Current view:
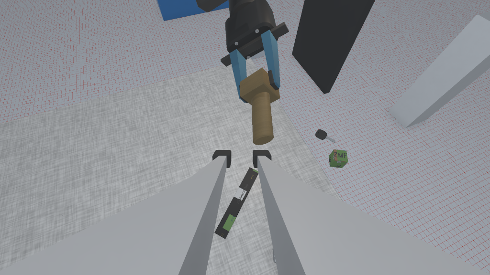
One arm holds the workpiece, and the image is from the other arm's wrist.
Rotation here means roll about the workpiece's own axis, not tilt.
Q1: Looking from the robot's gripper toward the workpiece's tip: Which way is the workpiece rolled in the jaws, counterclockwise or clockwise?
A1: Clockwise
